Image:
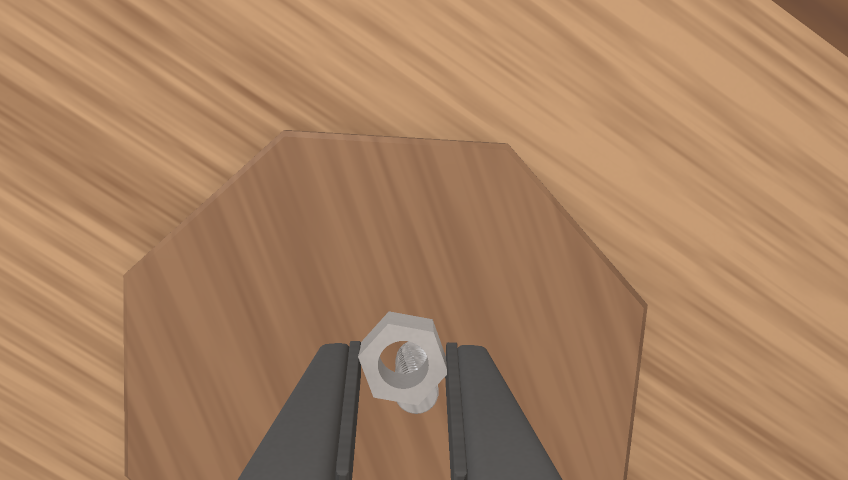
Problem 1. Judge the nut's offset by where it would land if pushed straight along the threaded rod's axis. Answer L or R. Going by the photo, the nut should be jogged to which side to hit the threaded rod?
R
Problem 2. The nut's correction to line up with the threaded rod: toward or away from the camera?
Away
